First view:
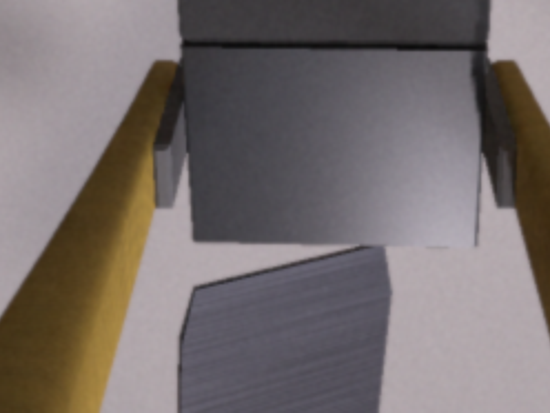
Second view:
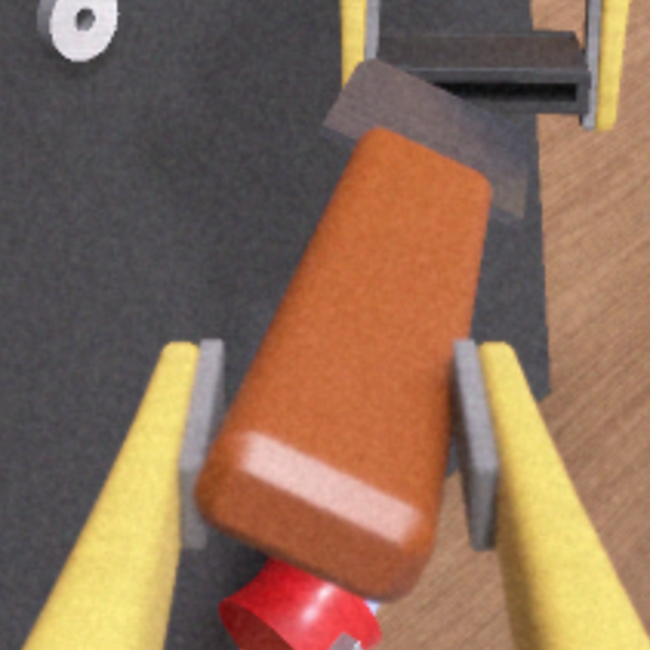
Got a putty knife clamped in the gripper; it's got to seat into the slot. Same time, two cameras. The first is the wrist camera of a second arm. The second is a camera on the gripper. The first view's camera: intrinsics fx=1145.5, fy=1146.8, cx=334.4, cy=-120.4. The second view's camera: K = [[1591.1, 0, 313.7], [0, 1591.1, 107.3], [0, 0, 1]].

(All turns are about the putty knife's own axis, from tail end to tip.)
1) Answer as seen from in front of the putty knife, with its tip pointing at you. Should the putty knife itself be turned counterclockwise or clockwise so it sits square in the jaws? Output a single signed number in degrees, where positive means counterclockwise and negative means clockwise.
-24
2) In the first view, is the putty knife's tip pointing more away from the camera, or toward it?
Toward
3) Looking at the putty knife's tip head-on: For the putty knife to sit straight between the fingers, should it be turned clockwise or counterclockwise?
Clockwise
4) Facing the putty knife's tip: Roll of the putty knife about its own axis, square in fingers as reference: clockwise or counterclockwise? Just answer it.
Counterclockwise
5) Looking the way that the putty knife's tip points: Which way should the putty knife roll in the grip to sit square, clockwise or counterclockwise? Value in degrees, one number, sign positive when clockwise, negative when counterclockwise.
-24
